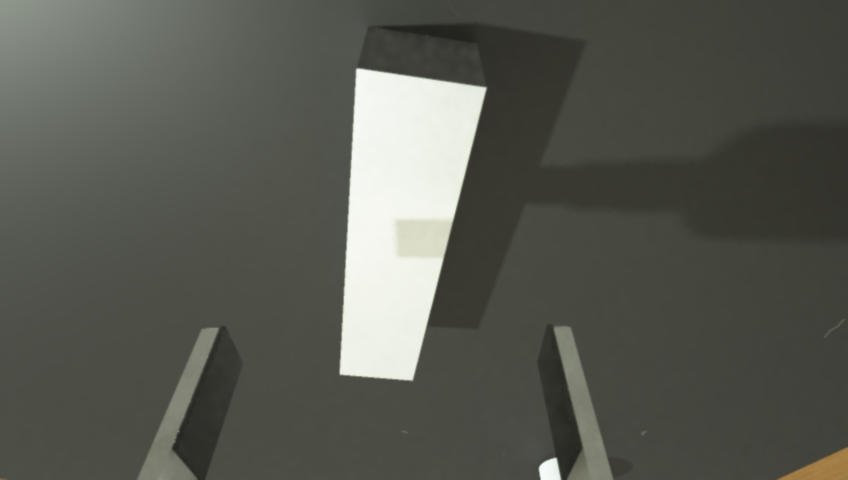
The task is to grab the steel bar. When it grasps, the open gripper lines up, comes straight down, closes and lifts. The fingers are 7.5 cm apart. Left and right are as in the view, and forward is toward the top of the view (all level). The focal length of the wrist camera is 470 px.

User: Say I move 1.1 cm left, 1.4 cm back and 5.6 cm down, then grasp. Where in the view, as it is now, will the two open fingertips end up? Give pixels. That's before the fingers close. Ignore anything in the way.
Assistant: (261, 235) and (473, 233)

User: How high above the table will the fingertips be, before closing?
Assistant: 1.1 cm

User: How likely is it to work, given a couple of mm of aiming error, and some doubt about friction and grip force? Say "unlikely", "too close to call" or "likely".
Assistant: likely
